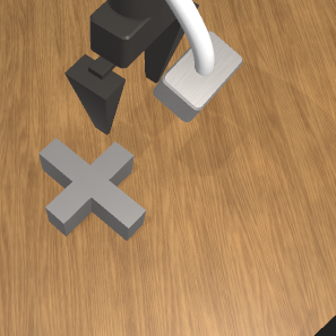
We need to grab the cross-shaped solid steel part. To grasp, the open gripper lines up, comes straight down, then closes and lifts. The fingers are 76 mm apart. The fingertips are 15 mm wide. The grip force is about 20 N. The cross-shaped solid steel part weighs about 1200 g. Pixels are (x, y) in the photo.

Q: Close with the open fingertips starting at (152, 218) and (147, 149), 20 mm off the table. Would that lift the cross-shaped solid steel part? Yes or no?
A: No
